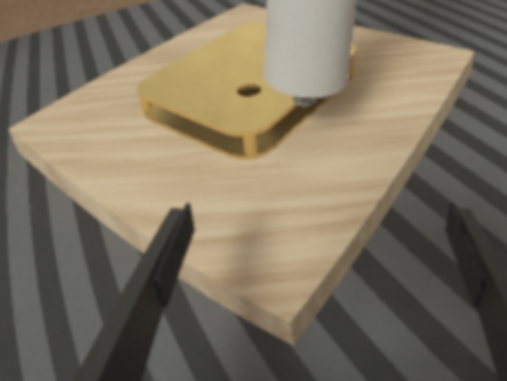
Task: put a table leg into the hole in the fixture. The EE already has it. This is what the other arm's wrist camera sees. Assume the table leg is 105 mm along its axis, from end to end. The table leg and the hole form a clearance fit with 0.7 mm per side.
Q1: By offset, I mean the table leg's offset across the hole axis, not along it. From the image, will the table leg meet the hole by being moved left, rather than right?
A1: Yes
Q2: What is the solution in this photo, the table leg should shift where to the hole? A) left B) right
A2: A
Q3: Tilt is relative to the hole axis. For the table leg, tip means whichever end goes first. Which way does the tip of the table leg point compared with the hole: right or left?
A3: Left
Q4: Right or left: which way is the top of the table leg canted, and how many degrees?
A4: Right, 6 degrees
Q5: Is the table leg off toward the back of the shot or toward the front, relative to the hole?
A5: Toward the front
